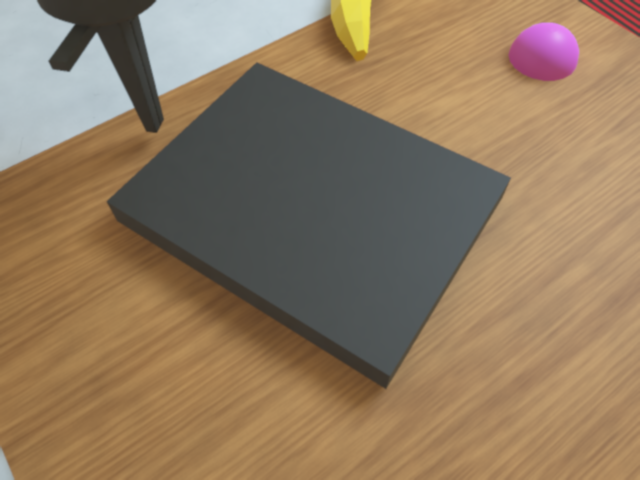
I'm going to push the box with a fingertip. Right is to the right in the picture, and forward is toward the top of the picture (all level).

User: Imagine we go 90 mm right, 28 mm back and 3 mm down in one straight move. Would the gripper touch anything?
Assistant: Yes.
